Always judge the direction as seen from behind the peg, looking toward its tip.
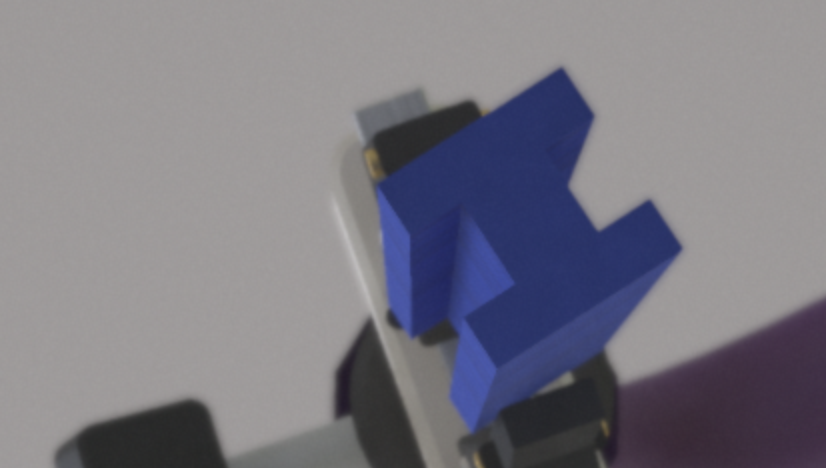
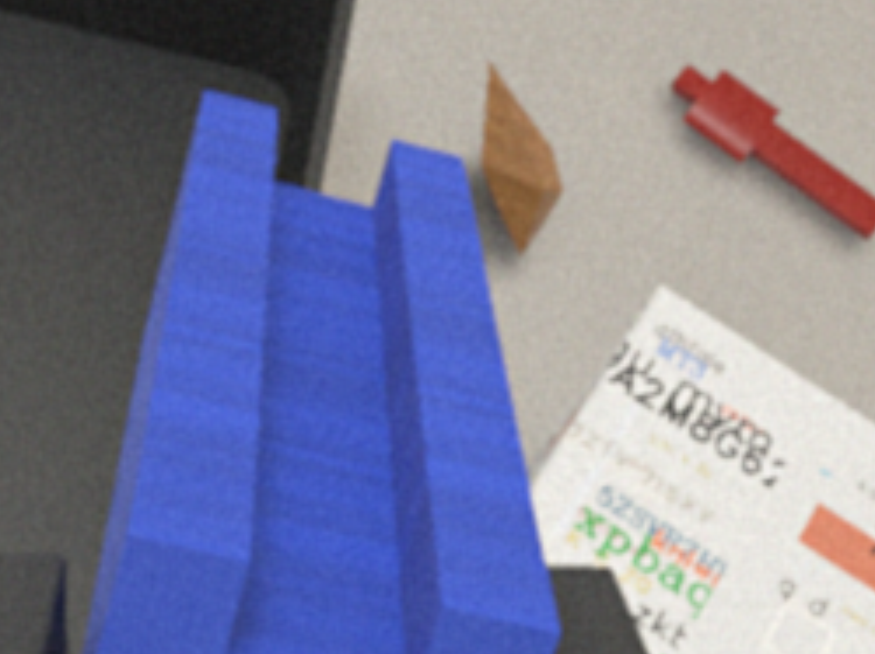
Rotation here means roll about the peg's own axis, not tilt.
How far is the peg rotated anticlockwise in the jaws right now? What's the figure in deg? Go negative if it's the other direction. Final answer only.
-13.1
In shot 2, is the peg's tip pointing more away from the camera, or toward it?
away
